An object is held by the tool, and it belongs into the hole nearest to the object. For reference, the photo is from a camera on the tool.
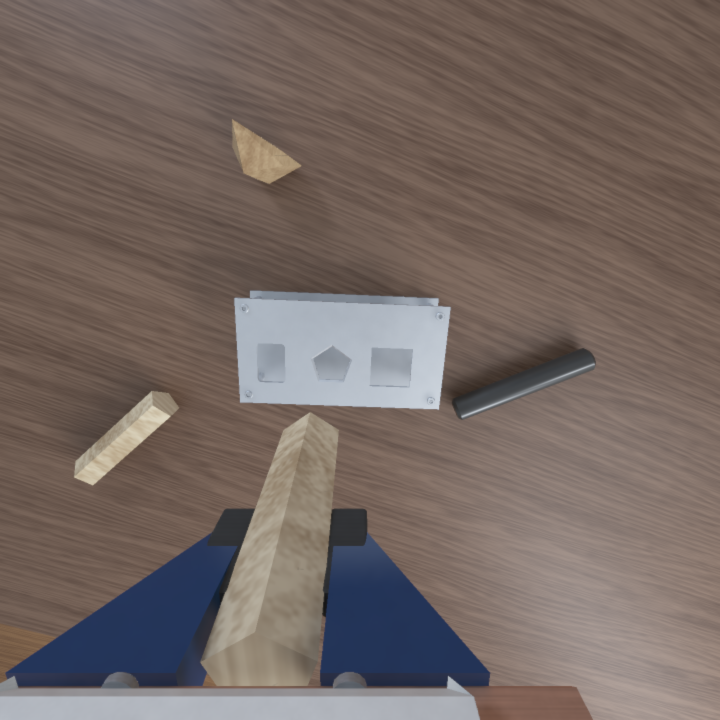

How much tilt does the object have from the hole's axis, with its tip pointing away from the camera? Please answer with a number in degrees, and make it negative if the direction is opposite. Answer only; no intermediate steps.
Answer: -2

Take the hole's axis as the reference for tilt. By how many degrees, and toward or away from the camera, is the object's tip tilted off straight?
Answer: 2 degrees, toward the camera.

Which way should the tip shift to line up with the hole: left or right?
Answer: right

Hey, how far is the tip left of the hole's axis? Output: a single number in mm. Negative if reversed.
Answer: 2

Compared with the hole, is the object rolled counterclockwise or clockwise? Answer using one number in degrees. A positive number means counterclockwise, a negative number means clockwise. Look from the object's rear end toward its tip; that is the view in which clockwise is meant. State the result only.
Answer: 3

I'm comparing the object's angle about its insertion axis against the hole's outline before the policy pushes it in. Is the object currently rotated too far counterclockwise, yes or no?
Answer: Yes.

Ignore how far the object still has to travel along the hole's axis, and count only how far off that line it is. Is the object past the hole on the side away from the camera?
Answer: Yes

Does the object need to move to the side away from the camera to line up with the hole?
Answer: No
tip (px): (311, 437)
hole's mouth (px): (331, 365)
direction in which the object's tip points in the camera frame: [-0.01, -0.34, 0.94]
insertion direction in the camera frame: [-0.01, -0.30, 0.95]
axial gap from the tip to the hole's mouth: 81 mm
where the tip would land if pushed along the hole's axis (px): (326, 369)
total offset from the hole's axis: 4 mm
